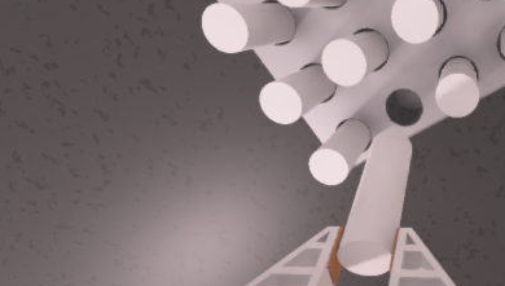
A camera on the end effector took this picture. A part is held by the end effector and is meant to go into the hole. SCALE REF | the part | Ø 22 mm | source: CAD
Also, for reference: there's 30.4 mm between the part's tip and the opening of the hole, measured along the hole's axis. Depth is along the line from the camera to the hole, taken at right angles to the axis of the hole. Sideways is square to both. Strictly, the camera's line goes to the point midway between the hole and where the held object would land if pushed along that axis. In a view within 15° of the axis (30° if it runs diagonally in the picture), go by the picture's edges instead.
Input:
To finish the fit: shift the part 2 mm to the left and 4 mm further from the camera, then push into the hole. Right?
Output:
No. That move goes the wrong way. Swing the part's rear end 8° to the left and 12° nearer to the camera, pivoting on its leading end. Move the part 2 mm to the left and 4 mm nearer to the camera. Then push it straight in.
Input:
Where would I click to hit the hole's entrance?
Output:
(403, 108)
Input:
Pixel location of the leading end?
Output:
(396, 128)
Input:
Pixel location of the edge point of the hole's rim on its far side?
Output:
(395, 123)
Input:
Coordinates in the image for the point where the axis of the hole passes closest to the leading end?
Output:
(396, 121)
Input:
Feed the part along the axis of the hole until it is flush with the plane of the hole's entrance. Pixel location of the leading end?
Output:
(404, 114)
